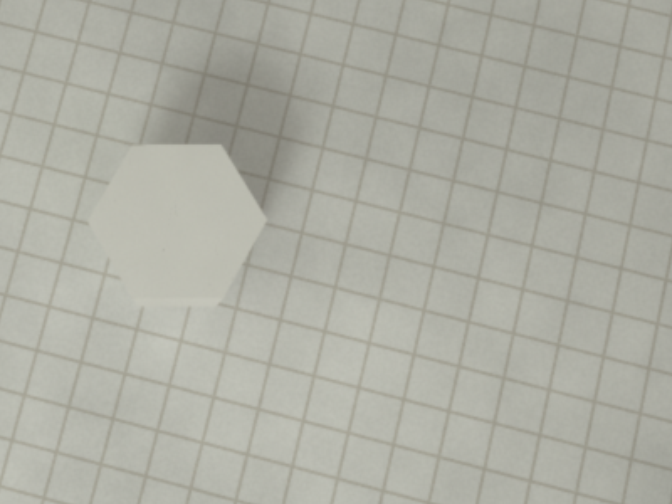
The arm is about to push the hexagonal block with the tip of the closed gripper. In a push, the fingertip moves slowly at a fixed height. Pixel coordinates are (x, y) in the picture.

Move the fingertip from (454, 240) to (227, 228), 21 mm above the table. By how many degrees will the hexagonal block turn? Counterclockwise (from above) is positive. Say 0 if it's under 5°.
0
